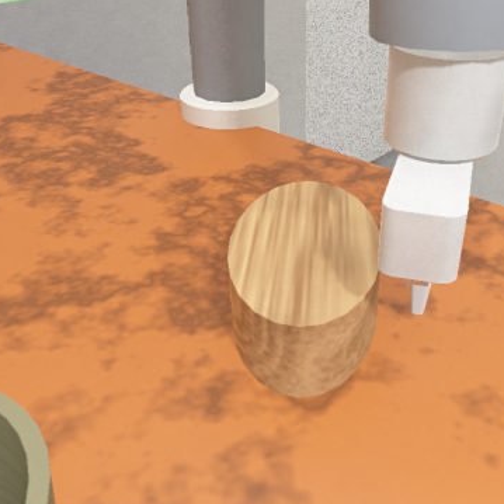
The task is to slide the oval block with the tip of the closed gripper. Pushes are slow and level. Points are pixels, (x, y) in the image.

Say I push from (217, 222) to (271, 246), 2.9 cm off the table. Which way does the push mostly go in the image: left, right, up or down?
right

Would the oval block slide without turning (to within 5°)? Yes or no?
Yes
